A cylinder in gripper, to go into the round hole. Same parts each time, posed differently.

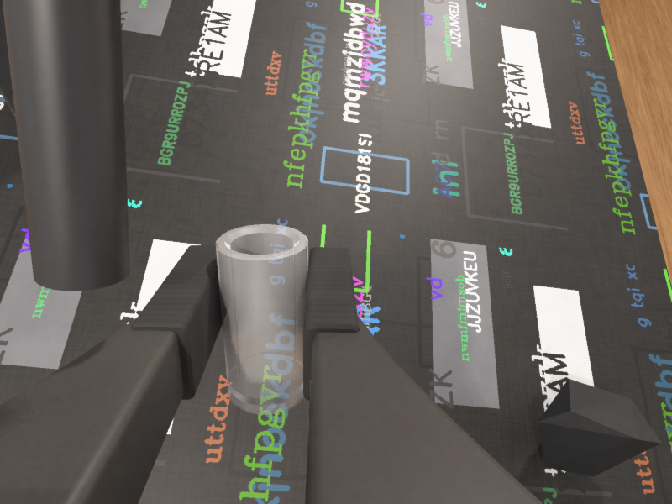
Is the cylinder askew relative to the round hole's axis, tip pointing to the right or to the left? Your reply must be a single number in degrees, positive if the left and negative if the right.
6
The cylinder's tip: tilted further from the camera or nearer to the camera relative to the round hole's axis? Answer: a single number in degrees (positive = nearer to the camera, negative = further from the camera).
2
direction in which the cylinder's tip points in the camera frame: [-0.11, 0.94, 0.33]

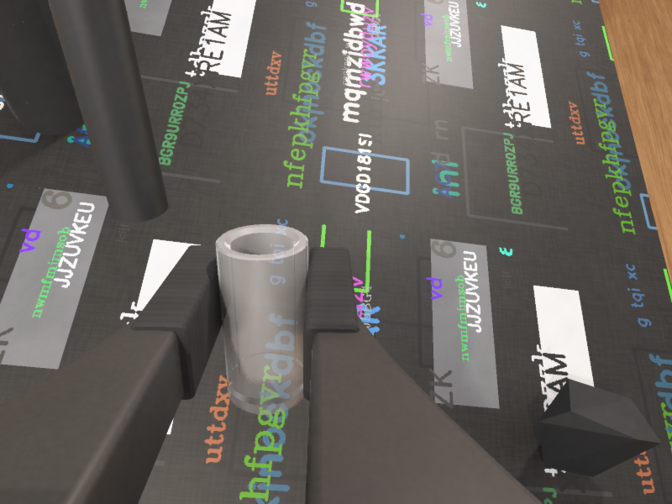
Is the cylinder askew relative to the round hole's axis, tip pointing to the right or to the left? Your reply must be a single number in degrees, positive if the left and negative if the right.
-4
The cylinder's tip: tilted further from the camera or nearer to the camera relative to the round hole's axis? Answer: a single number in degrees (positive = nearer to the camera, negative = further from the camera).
-9
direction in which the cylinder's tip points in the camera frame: [0.00, 0.83, 0.56]

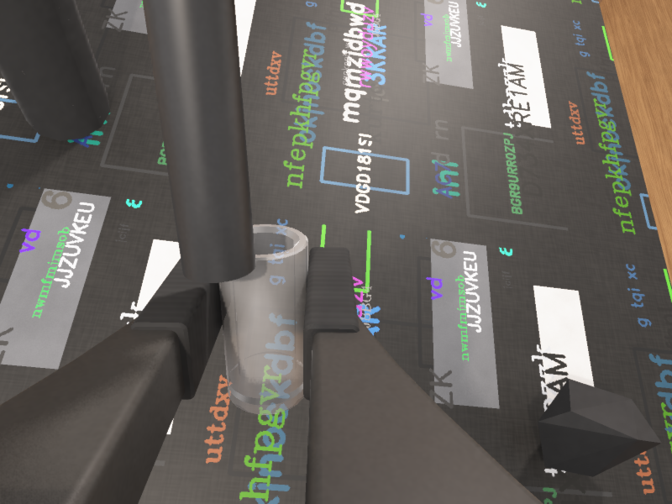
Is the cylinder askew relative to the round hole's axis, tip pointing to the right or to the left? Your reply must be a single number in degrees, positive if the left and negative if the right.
-2
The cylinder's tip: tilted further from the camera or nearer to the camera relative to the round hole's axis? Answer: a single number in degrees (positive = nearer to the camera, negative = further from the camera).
2
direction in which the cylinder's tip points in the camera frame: [0.01, 0.92, 0.38]

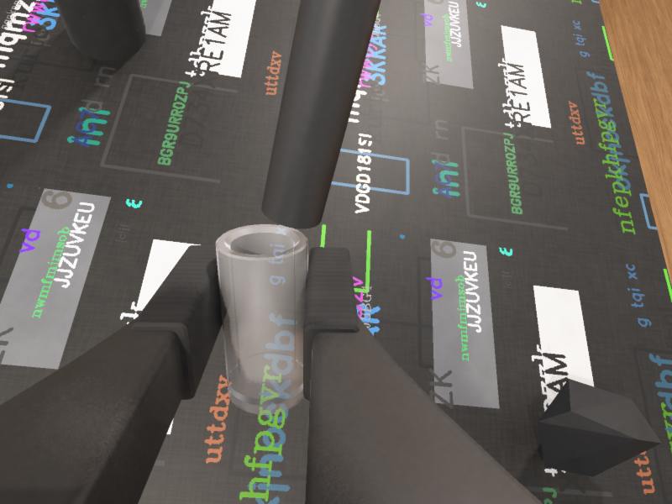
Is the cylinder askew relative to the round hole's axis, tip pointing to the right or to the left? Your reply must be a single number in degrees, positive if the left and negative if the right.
12
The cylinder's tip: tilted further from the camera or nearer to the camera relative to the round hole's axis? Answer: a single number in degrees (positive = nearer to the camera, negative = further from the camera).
-10
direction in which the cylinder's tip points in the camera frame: [-0.24, 0.82, 0.51]

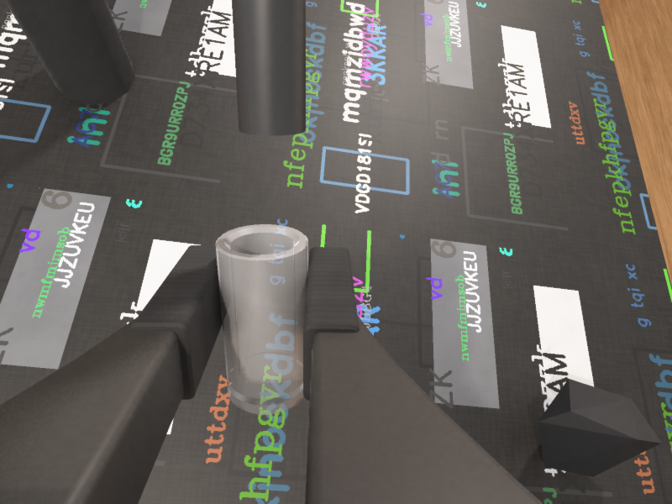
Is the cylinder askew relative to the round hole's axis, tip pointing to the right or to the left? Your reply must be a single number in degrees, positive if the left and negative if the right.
0
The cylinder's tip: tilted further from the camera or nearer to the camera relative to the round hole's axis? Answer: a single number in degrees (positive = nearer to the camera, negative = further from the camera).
0
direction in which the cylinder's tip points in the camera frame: [-0.02, 0.92, 0.40]

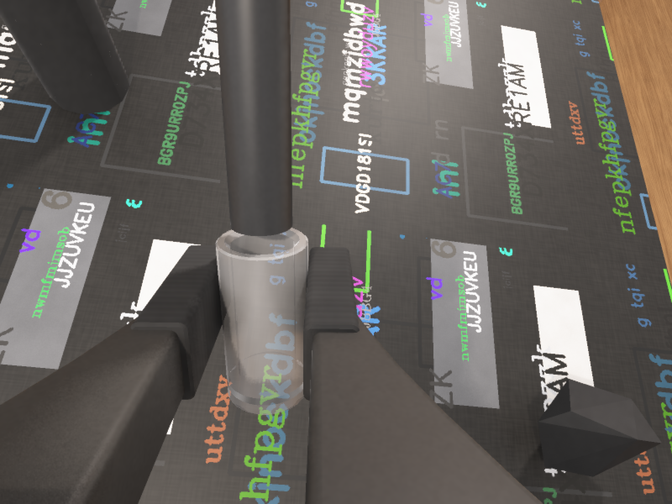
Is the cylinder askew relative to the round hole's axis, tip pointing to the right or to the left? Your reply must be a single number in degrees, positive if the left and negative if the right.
0
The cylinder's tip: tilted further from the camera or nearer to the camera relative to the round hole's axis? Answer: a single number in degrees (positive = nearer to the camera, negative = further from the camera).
0
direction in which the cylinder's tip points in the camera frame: [-0.02, 0.92, 0.40]

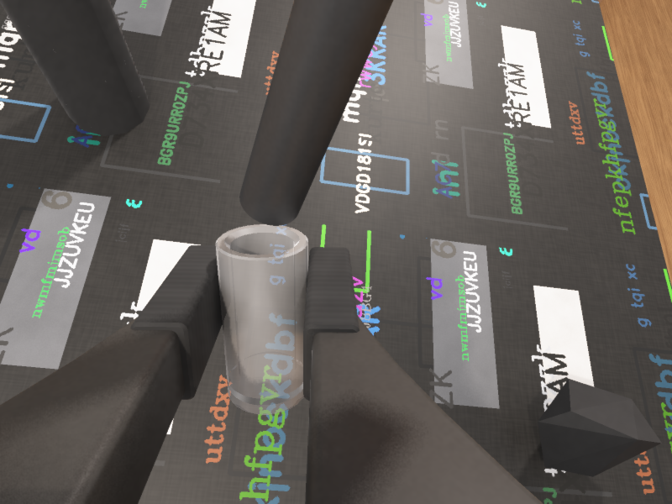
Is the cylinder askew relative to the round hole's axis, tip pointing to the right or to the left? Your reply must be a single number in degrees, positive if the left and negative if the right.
14
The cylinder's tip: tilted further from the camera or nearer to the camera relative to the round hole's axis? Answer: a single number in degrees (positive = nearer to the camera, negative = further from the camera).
-31
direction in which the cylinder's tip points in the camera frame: [-0.34, 0.57, 0.75]

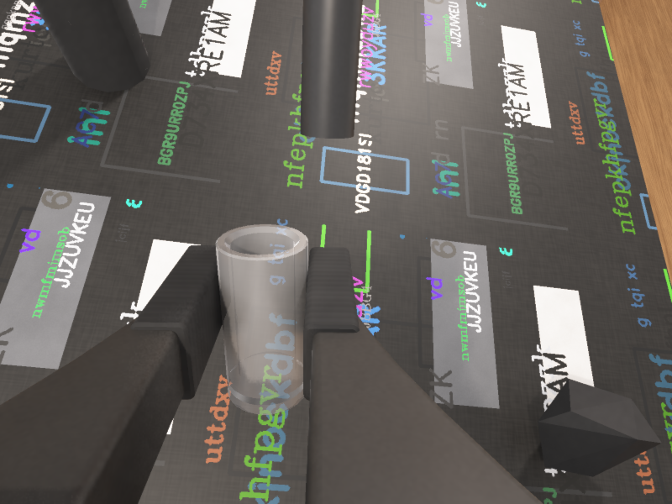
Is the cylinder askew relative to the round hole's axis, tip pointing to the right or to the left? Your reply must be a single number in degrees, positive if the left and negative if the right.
2
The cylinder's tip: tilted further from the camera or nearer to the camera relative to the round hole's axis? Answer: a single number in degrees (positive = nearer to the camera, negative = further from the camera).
1
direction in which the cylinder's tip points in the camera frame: [-0.05, 0.92, 0.38]
